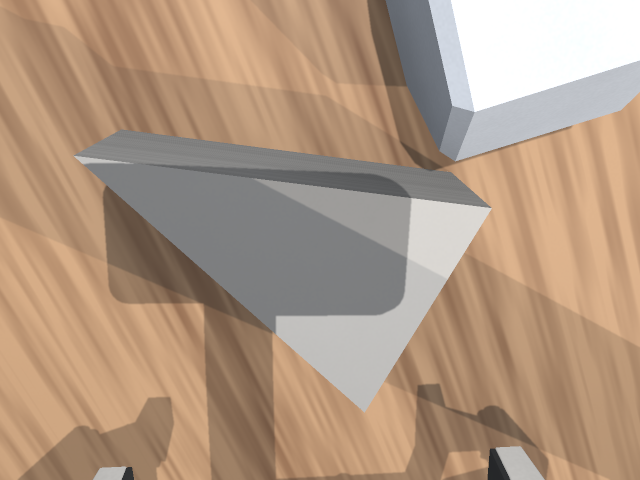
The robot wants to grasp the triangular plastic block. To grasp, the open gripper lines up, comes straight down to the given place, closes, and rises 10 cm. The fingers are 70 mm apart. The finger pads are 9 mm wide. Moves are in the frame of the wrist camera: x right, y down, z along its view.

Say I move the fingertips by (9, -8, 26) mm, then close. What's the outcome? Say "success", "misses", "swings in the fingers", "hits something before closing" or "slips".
misses

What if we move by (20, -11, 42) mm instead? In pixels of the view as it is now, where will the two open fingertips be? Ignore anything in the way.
(258, 377) and (514, 365)

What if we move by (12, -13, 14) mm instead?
(211, 401) and (524, 386)
